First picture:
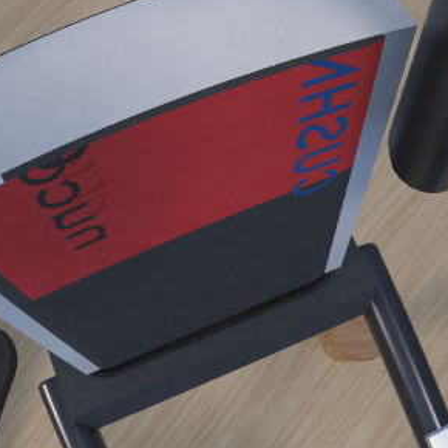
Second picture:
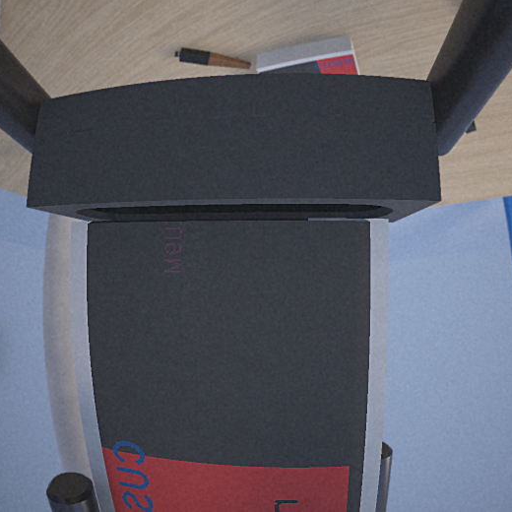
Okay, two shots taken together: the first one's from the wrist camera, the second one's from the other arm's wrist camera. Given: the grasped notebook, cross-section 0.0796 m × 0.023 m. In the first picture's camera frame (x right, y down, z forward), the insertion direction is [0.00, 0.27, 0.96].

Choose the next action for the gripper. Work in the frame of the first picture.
It's lined up and straight, so guide it straight in.
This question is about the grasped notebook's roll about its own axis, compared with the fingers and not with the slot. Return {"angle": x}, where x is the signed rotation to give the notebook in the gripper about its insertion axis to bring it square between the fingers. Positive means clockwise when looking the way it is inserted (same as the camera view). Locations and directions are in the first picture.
{"angle": 23}
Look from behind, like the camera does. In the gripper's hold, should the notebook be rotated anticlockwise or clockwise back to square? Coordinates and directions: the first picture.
It should be rotated clockwise by 23 degrees.
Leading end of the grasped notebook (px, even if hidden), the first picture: (198, 288)
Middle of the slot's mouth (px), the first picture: (199, 290)
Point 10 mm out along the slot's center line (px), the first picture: (195, 278)
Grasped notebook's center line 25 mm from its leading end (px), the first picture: (187, 254)
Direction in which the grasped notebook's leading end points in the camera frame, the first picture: [0.00, 0.27, 0.96]
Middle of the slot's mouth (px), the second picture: (226, 213)
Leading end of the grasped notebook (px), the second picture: (226, 223)
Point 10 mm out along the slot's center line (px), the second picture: (226, 252)
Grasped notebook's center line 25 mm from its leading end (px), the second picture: (226, 321)
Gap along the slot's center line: 2.8 mm
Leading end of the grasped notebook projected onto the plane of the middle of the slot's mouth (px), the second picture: (226, 213)
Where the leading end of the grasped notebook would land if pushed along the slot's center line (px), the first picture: (199, 291)
